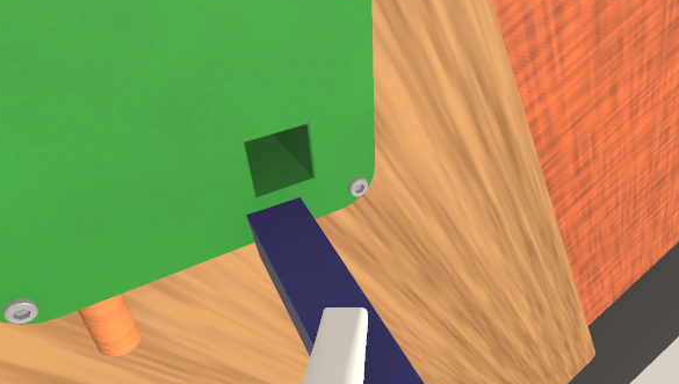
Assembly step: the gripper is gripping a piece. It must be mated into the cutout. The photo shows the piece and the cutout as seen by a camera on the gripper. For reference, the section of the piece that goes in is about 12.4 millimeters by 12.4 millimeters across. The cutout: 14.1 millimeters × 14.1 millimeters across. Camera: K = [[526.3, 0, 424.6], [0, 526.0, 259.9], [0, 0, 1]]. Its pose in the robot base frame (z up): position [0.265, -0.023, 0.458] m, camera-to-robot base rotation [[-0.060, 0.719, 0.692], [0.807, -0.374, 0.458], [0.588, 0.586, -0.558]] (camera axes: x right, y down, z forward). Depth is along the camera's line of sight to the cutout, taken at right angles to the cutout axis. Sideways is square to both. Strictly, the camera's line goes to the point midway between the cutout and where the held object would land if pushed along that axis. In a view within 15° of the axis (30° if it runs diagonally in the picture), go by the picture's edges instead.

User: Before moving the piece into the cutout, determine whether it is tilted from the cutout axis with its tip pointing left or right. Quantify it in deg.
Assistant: Right, 4.9 degrees
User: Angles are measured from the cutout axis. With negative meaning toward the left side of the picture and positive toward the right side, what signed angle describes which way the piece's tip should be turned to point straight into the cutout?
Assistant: -4.9°
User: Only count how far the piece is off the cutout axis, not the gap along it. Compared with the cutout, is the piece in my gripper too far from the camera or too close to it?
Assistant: It's too far from the camera.
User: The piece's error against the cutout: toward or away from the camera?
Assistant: Away
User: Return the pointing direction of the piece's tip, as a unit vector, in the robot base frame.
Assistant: [0.04, 0.11, -0.99]
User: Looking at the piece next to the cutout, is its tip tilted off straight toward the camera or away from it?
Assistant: Its tip is tilted off away from the camera.
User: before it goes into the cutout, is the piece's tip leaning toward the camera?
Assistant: no
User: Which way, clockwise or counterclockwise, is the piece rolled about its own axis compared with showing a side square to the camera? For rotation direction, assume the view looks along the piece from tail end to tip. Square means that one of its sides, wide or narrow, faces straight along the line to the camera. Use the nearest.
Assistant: Clockwise
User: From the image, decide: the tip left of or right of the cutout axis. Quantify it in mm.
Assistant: Left, 9.7 mm
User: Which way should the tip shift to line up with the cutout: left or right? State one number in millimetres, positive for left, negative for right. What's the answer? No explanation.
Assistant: -9.7
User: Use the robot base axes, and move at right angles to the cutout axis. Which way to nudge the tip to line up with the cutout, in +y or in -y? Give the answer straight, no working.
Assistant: +y
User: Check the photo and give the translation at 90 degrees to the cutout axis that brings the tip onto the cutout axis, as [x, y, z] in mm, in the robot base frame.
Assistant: [-14.5, 4.0, 0.0]
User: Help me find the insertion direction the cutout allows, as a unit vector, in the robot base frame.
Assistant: [0.00, 0.00, -1.00]
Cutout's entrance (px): (282, 162)
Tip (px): (279, 226)
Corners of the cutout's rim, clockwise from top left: (245, 143), (307, 124), (314, 178), (256, 198)
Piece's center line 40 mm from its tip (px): (348, 347)
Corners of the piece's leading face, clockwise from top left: (245, 214), (299, 196), (309, 237), (259, 255)
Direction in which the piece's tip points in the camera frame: [-0.49, -0.59, 0.63]
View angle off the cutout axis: 38.2 degrees
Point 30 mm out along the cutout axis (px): (352, 239)
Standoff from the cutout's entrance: 2.8 mm
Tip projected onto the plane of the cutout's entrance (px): (273, 219)
